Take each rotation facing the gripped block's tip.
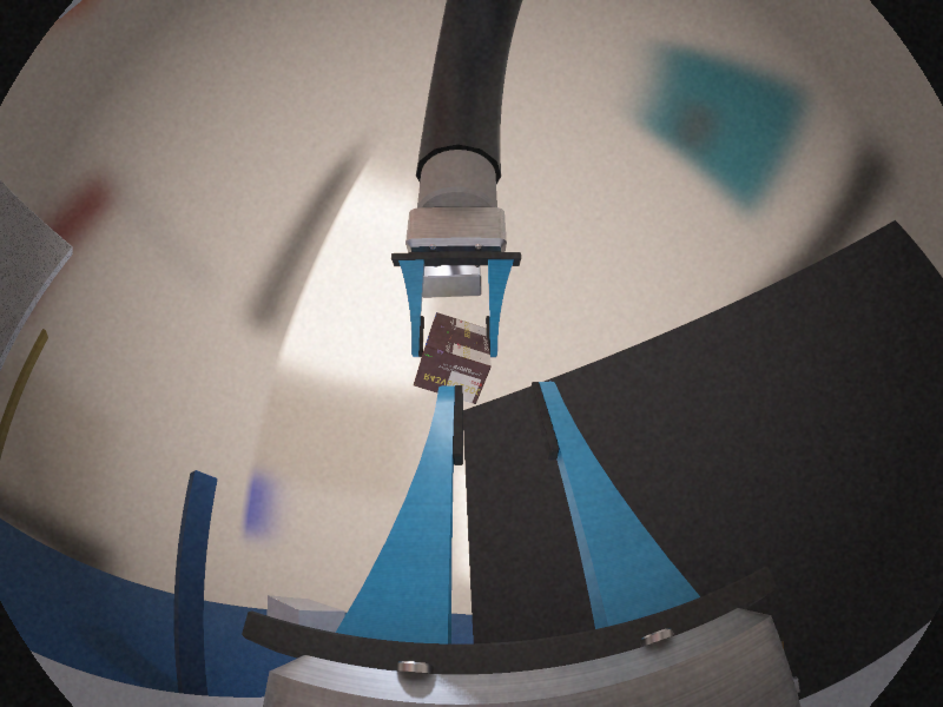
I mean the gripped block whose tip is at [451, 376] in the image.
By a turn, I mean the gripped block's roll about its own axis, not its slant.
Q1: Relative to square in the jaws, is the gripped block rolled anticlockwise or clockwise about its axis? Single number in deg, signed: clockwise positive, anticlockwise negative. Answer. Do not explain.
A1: 19

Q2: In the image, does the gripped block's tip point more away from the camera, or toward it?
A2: Toward

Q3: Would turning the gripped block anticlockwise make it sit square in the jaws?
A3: Yes
